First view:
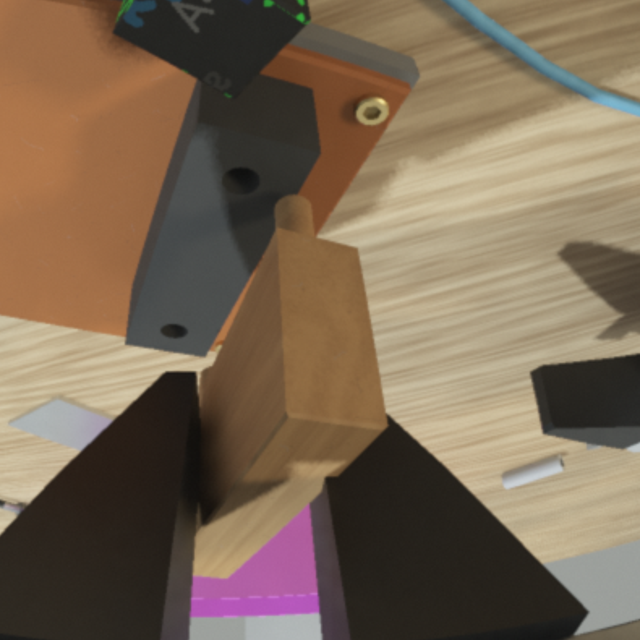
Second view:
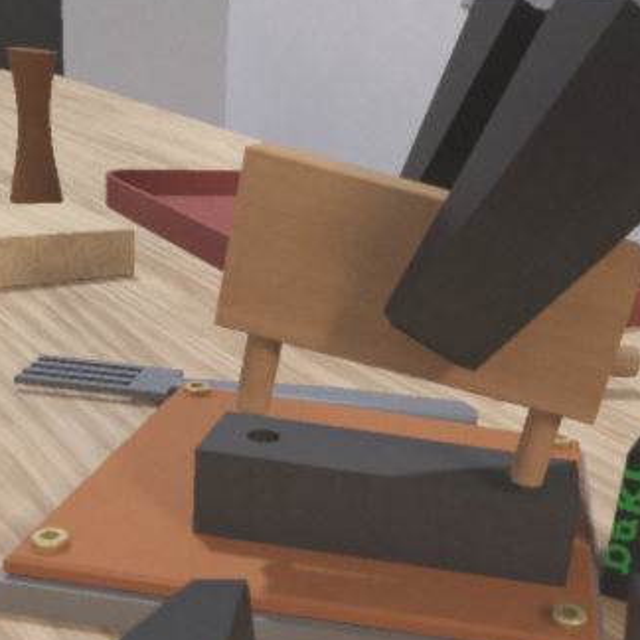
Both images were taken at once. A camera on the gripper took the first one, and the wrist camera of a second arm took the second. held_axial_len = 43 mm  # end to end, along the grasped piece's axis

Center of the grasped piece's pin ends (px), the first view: (247,302)
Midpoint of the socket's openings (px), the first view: (201,268)
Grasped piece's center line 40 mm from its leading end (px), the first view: (248,507)
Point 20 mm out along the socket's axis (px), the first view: (197,364)
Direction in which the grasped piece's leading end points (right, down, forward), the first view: [-0.02, -0.74, 0.67]
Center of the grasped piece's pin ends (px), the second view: (388,445)
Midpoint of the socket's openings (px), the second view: (394,454)
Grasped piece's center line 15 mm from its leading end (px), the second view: (409,362)
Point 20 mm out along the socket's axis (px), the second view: (406,348)
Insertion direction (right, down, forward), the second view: [-0.12, 0.92, 0.38]
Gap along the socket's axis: 0.0054 m
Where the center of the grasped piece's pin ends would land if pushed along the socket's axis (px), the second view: (385,474)
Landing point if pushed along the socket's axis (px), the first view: (247,278)
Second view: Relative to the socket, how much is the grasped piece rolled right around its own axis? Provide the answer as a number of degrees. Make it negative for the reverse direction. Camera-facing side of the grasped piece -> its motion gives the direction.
1
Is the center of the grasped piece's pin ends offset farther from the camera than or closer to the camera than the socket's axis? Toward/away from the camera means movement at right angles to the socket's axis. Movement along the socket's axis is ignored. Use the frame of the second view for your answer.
Closer
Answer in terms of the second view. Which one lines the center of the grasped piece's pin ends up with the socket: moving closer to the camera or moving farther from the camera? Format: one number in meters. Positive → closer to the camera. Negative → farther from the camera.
-0.0089
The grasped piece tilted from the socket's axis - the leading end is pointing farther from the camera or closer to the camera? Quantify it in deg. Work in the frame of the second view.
Closer, 2°
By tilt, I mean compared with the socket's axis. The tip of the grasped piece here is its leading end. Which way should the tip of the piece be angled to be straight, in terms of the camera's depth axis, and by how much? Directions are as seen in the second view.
Away from the camera, 2°
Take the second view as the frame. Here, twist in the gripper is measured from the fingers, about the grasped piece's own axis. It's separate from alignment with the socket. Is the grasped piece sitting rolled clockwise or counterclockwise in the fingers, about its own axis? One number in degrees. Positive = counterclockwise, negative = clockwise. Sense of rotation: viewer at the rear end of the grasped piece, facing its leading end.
-18
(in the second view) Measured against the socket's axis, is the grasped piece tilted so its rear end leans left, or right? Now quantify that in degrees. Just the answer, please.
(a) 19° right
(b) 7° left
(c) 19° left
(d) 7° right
d
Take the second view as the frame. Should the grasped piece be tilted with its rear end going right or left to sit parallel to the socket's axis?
Left
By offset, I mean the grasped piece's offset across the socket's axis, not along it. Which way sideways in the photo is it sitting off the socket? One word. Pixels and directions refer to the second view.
left
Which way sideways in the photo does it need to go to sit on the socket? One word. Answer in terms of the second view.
right
